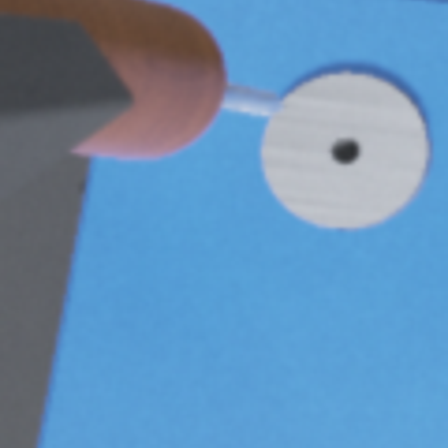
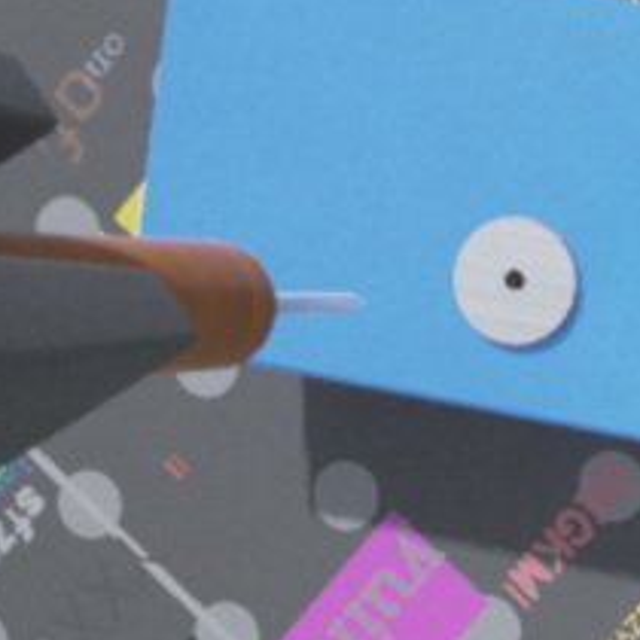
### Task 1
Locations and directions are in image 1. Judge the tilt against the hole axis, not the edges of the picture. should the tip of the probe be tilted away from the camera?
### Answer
yes
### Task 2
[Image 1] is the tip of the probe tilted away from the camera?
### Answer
no
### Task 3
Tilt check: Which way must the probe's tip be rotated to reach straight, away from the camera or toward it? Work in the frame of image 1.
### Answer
The tip must be rotated 3° away from the camera.
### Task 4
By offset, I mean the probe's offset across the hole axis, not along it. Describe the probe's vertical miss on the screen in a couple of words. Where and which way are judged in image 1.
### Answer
Too far up
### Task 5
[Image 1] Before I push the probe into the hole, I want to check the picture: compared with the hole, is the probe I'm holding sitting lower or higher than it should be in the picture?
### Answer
higher
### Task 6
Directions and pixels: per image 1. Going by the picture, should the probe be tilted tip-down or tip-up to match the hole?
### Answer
tip-down
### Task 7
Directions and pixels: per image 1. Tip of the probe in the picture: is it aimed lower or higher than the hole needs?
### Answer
higher
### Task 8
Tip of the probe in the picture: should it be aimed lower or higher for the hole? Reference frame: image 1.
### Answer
lower
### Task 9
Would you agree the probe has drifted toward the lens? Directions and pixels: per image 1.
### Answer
Yes
